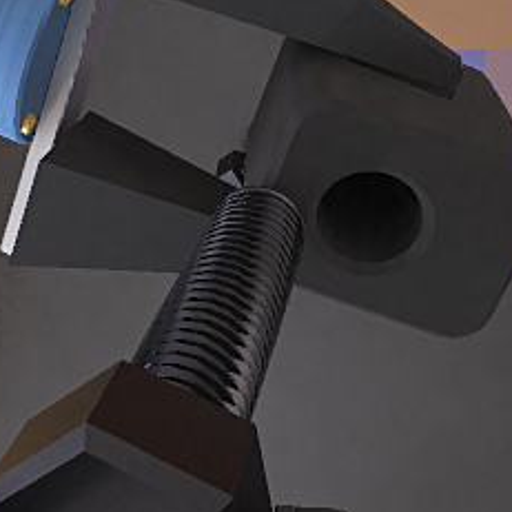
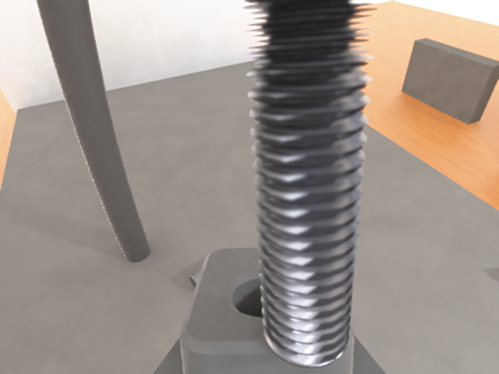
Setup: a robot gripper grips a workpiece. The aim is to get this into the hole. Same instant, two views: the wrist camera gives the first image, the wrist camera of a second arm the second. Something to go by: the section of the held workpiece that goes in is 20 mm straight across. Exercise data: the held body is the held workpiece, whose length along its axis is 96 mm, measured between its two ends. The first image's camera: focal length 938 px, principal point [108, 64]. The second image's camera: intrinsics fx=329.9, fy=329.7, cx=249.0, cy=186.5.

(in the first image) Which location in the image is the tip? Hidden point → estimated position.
[259, 228]
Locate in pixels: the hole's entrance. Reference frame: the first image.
[370, 222]
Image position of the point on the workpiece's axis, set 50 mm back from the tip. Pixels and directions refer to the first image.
[204, 356]
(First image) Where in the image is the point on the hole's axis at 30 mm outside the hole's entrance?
[386, 306]
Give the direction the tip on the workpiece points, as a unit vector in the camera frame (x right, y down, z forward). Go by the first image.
[0.32, -0.25, 0.91]
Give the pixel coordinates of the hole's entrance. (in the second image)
[267, 290]
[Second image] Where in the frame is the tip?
[305, 332]
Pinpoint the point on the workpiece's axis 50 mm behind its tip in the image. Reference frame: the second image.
[307, 121]
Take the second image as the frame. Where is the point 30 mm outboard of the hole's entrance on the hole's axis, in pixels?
[264, 193]
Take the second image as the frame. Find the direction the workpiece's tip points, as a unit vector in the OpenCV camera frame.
[0.07, 0.91, 0.42]
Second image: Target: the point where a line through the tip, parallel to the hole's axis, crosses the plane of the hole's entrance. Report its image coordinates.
[305, 338]
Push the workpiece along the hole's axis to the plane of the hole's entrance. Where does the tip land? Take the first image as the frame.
[260, 223]
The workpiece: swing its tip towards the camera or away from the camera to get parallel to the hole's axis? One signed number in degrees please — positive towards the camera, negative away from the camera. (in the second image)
10
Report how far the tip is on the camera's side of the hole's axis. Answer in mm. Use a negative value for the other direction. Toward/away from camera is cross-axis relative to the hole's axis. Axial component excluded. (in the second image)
20.1
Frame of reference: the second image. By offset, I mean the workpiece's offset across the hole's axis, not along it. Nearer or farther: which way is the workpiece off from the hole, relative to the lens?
Nearer
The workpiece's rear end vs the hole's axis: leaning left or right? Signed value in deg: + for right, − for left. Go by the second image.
-1
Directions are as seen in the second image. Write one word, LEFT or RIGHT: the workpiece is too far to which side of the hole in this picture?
RIGHT
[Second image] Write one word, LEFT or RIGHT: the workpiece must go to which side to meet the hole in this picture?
LEFT
